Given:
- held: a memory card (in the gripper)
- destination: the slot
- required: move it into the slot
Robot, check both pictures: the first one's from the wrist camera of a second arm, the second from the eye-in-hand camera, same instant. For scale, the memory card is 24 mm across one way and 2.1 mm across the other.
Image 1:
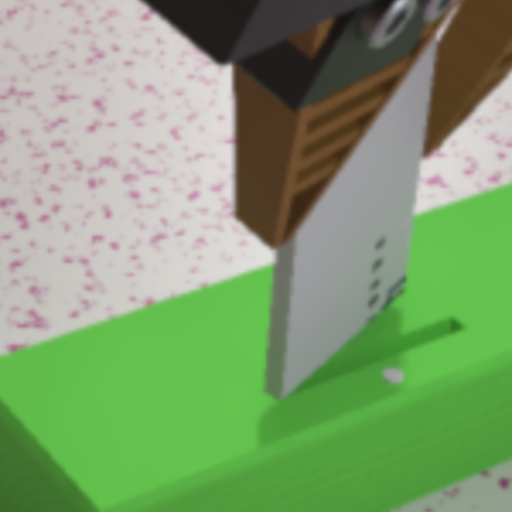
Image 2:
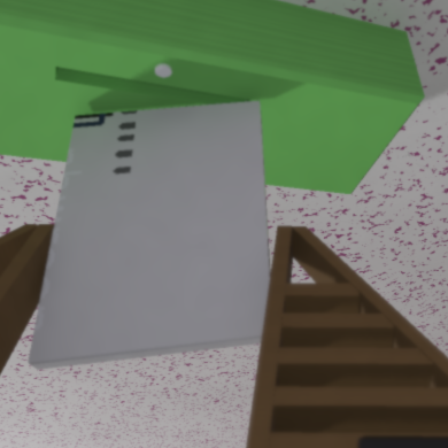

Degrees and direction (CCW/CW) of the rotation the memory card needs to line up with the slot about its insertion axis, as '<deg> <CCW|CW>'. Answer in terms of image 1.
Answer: 21.4 CW

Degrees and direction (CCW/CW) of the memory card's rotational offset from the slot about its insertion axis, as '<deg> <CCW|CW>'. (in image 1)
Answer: 21.4 CCW

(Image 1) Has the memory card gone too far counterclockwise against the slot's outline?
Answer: Yes

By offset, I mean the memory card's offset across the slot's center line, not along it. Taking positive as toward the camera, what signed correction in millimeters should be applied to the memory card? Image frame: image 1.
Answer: +1 mm

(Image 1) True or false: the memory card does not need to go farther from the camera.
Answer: True

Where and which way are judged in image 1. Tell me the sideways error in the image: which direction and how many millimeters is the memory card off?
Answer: Left, 3 mm

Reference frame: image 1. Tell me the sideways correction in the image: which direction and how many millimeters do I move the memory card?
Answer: Right, 3 mm
